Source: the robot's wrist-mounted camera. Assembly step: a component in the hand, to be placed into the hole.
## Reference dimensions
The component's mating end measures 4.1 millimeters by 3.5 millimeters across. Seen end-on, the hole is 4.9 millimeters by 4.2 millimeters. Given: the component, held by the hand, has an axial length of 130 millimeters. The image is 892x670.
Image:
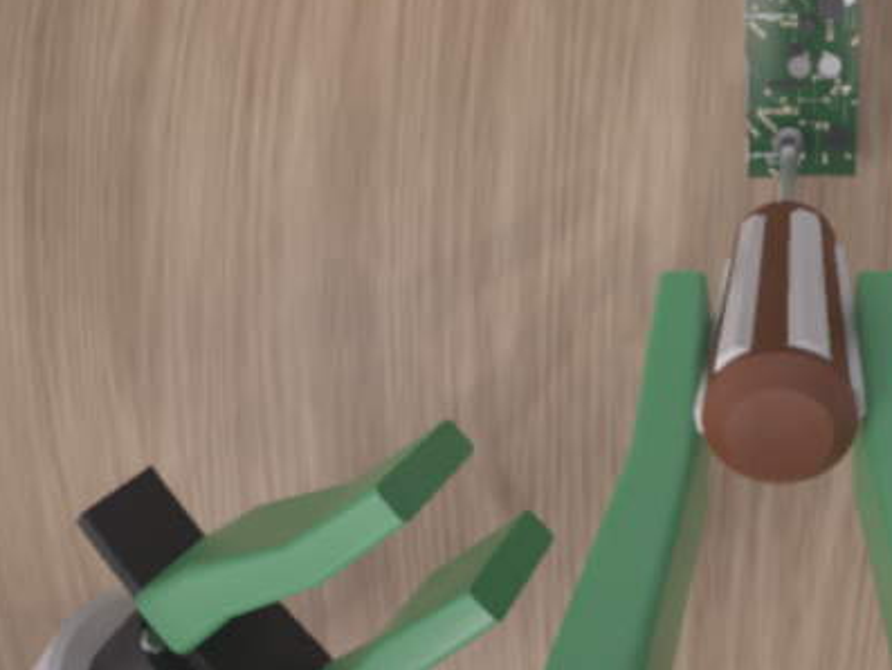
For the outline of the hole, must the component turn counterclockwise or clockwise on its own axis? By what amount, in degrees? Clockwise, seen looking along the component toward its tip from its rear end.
Unclear from this view: probably between 18° clockwise and 17° counterclockwise. A closer look or another angle would help.
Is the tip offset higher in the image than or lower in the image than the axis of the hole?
Lower
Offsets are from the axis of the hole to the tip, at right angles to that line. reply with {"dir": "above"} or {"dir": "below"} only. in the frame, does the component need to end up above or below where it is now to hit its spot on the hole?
{"dir": "above"}
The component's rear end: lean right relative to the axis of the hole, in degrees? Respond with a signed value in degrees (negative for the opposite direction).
-1
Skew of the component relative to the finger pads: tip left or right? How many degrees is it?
Right, 1°
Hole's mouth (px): [788, 143]
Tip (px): [789, 152]
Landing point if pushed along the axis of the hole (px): [788, 148]
